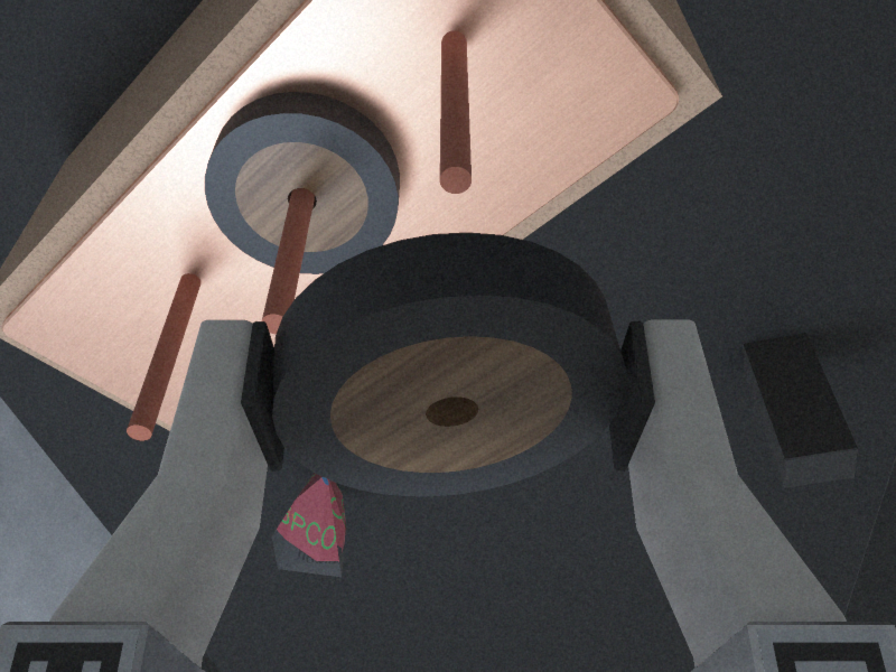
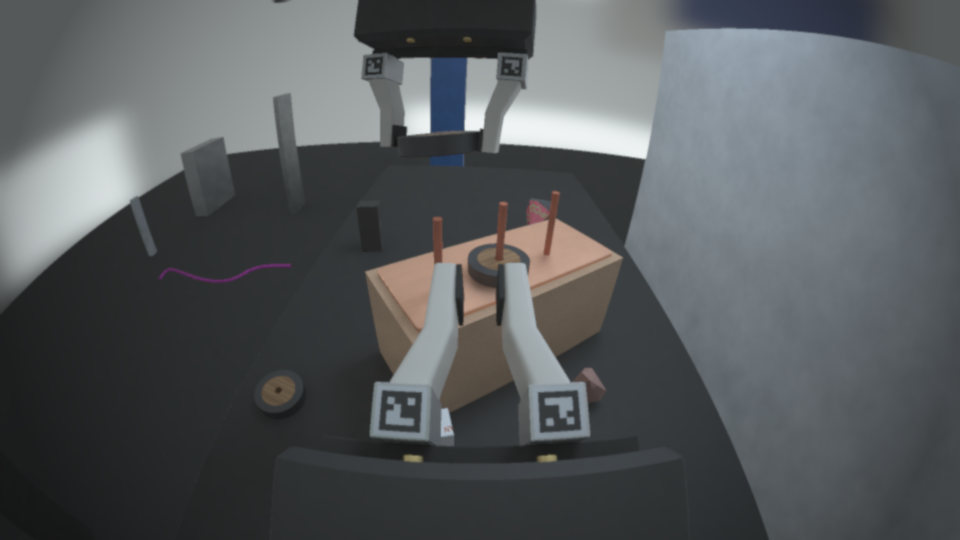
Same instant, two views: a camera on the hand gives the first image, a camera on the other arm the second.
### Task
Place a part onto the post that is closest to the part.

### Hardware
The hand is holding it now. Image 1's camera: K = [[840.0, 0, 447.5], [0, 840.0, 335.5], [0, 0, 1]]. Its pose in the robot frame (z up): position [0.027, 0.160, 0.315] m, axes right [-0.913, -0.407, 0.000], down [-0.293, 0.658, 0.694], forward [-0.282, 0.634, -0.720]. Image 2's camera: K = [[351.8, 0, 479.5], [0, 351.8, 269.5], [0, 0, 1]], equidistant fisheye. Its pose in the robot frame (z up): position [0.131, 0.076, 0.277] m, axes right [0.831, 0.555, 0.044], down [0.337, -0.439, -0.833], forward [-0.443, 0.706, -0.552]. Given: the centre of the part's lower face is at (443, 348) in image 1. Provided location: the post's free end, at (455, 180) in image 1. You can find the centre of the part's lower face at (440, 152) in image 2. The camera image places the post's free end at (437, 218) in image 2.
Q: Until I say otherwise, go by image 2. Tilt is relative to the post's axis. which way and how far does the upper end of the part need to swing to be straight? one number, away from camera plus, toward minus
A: -9°
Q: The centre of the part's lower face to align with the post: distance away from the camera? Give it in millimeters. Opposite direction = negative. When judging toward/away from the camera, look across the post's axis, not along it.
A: 0.6
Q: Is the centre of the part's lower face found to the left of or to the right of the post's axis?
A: right
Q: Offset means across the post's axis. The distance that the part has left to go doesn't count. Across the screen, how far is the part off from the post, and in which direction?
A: 2.2 mm to the right
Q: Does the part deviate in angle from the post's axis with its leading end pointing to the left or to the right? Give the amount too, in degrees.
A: 4° right
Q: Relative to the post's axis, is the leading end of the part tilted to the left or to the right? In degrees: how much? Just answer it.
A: 4° right
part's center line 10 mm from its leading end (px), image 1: (450, 400)
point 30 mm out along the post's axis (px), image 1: (456, 275)
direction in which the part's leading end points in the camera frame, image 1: [-0.11, -0.78, 0.62]
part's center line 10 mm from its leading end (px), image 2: (439, 136)
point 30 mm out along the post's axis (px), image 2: (436, 178)
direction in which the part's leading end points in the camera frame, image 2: [0.04, 0.91, 0.42]
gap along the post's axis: 48.3 mm
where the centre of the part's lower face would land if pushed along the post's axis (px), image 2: (440, 219)
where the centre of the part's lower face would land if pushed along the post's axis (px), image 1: (444, 180)
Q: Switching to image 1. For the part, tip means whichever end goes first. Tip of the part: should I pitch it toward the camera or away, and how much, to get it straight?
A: Away, 8°
